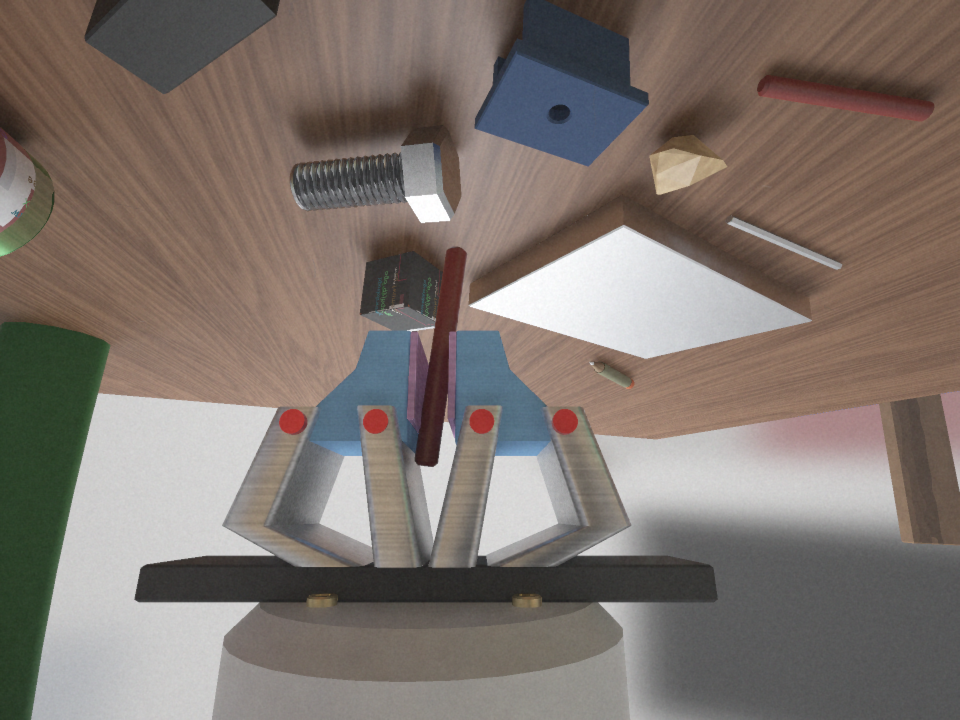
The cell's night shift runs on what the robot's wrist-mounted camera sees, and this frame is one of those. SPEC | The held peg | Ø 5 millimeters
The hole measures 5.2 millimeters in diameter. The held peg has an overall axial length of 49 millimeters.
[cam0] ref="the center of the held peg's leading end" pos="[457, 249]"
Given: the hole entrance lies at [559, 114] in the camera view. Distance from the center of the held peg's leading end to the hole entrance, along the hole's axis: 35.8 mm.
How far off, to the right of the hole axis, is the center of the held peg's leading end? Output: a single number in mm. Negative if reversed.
-22.7
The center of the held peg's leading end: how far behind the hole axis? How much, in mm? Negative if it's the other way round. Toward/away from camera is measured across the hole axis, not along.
3.0
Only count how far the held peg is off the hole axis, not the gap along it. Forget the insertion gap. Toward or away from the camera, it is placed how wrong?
Too far away from the camera
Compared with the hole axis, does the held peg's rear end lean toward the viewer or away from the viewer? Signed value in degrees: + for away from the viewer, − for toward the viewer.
0
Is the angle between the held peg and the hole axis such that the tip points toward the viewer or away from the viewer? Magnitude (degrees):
0°
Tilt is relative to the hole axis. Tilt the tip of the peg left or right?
Left
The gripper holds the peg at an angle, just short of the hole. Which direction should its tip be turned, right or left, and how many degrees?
Left, 4 degrees
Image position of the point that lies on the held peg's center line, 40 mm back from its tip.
[432, 420]
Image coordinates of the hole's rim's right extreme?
[570, 114]
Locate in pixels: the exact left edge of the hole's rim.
[548, 114]
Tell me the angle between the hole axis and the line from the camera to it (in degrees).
48°
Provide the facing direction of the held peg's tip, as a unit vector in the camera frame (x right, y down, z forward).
[0.12, -0.96, 0.25]
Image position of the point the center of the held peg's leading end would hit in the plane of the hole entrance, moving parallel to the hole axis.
[466, 121]
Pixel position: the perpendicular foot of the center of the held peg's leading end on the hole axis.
[557, 247]
